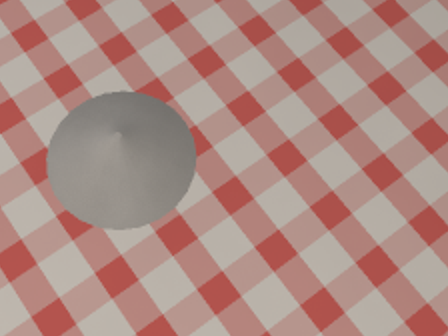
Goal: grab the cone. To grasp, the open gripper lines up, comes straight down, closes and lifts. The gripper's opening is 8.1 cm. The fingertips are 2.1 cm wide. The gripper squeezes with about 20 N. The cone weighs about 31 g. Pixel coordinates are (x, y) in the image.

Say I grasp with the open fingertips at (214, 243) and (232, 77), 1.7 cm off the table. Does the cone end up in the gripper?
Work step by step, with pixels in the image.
Way in: clear.
Between the pads: nothing. They close 2.5 cm to the side of it.
Answer: No.
